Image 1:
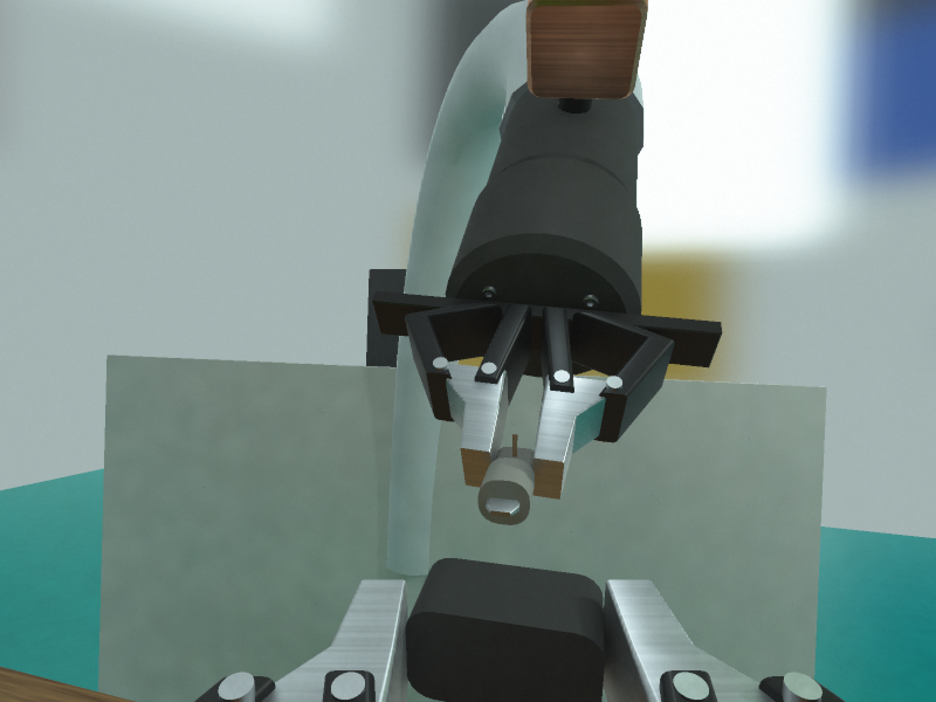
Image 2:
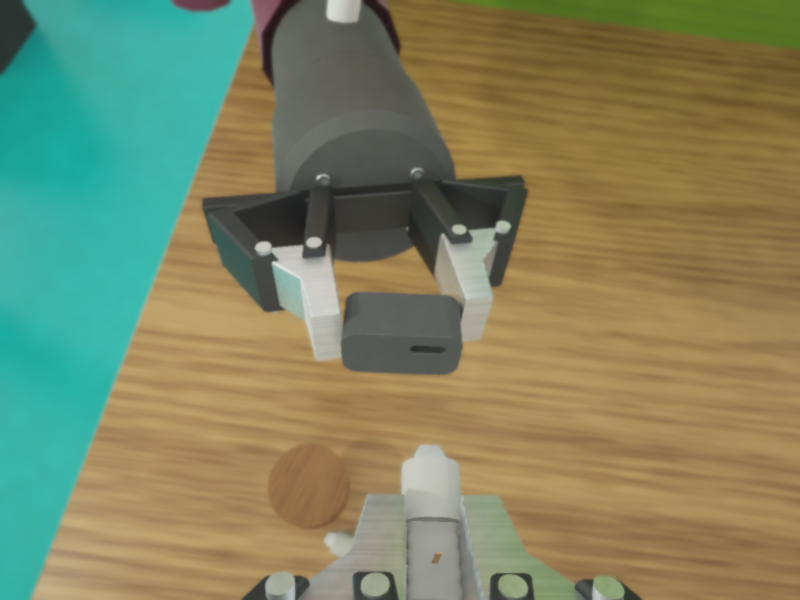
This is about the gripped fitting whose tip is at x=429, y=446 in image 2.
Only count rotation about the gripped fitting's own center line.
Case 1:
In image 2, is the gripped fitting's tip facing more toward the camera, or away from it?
away
